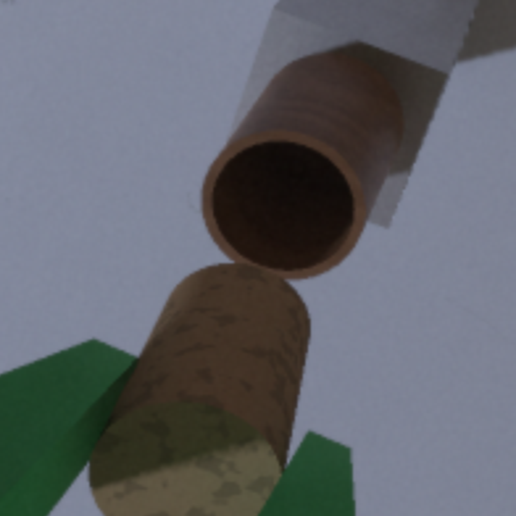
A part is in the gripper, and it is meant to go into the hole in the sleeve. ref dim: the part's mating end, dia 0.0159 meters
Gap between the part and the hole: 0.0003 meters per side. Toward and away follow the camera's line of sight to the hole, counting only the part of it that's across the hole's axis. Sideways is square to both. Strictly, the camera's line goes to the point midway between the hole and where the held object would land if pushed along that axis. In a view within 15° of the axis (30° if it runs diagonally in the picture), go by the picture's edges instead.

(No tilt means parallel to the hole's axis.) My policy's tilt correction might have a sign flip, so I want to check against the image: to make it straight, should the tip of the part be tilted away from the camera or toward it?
The tip should be tilted away from the camera.

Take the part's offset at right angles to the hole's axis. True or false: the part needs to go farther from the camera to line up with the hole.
False

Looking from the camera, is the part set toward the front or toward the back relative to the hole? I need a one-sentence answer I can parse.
It is set toward the back.

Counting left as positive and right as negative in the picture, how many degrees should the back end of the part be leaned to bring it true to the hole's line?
6°

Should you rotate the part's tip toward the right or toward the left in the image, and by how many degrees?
Toward the right, 6°

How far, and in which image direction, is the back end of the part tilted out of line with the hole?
6° to the right

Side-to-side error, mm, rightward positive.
1.8 mm
